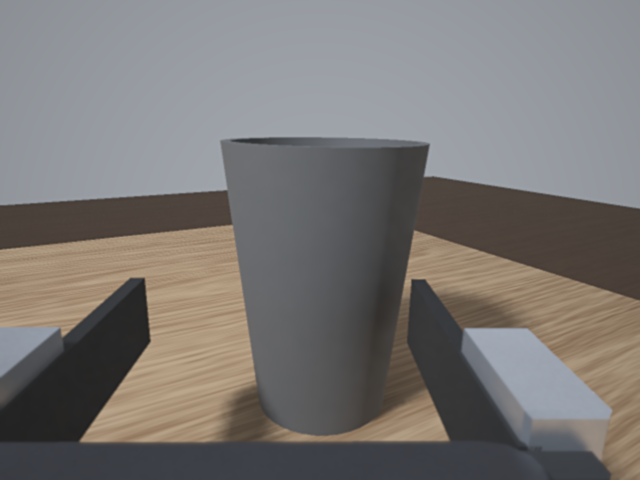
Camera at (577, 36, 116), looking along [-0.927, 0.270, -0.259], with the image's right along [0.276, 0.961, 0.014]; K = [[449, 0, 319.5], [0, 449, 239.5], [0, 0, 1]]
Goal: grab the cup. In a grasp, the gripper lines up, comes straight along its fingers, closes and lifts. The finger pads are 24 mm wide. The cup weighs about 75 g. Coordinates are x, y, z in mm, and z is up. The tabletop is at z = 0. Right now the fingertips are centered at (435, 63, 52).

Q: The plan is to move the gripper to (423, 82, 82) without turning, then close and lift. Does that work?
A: Yes.
